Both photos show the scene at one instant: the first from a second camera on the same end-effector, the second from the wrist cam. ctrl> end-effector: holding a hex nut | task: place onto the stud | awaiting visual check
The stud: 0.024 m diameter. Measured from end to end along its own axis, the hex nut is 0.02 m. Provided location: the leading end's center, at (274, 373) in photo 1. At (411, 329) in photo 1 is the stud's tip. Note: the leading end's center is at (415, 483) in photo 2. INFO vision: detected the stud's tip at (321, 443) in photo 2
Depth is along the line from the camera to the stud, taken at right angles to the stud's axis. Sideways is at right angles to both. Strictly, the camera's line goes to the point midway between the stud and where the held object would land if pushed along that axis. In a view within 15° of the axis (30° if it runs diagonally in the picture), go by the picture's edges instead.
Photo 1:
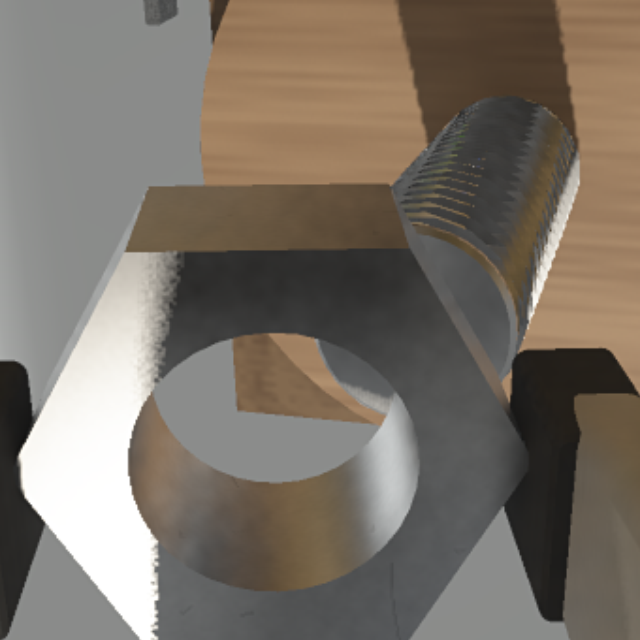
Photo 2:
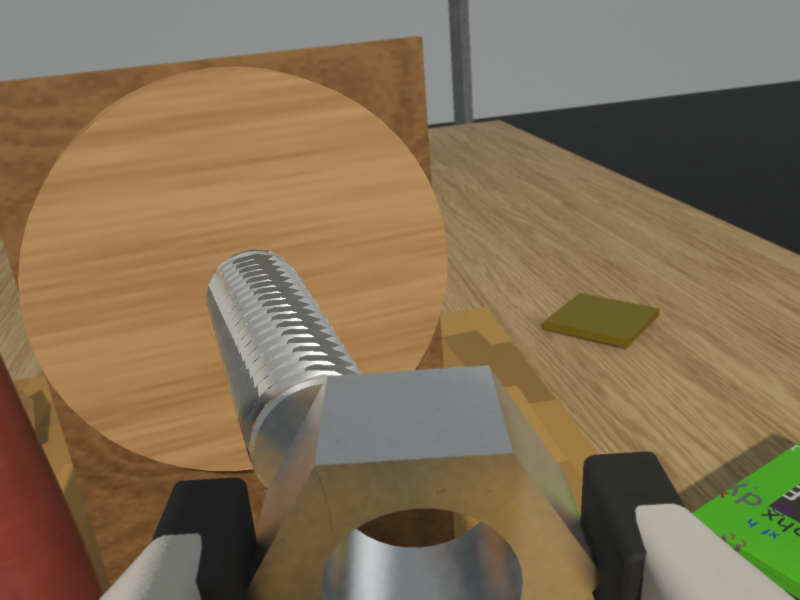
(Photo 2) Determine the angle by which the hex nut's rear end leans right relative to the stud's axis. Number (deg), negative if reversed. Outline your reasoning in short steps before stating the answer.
Leading end at (415, 483)
20 mm back along its center line: (422, 586)
If it were straight, that would be at (471, 575)
The difference has a component of 49.1 px left
At about 8.19 px/mm, that's 49.1 / 8.19 = 6.0 mm
Its rear end leans asin(6.0 / 20) = 17° that way, so its leading end points right
Answer: -17
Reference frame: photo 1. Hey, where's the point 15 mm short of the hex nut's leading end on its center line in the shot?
(274, 440)
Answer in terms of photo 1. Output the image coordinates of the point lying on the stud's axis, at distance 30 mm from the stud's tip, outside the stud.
(338, 453)
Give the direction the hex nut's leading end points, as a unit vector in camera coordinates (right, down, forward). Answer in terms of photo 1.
[-0.07, -0.42, 0.90]
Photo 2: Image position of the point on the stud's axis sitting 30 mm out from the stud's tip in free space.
(377, 567)
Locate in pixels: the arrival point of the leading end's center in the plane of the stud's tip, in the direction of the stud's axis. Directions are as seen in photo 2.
(382, 429)
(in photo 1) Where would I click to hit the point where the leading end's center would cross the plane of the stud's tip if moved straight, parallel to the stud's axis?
(318, 318)
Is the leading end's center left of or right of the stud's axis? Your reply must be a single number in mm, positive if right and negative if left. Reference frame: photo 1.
-10.5
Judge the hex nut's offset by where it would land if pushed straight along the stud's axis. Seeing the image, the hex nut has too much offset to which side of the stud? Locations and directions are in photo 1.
The left
